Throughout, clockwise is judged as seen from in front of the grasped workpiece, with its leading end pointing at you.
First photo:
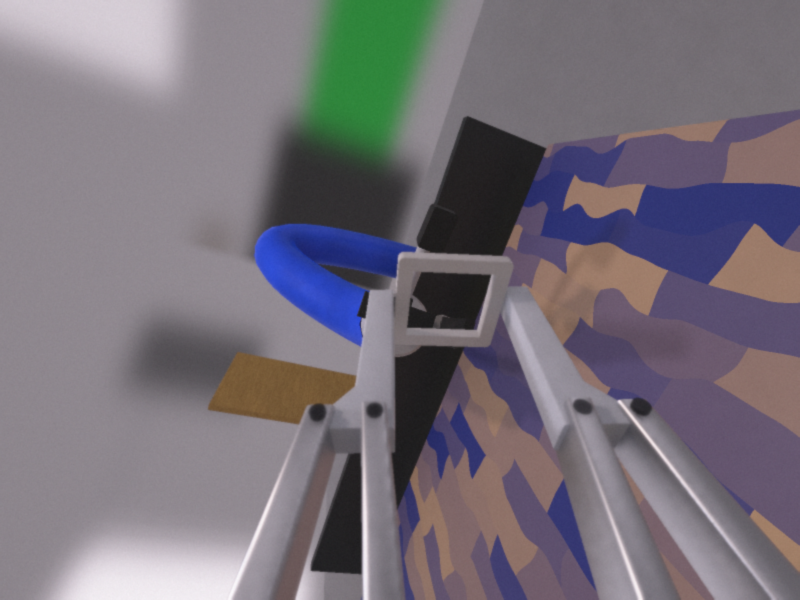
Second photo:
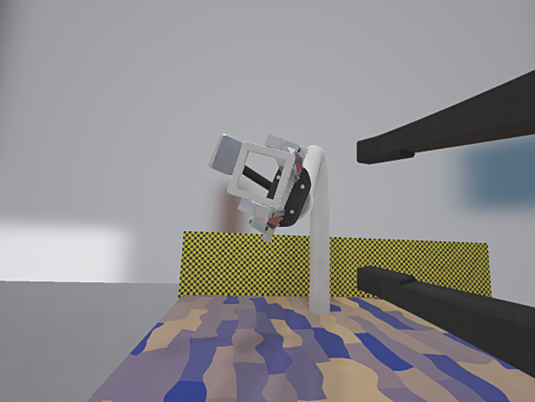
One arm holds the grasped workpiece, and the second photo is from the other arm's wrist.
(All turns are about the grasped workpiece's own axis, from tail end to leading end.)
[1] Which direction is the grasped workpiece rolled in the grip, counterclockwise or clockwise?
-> counterclockwise
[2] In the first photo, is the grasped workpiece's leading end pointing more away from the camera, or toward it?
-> away
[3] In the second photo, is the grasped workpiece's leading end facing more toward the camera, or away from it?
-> toward
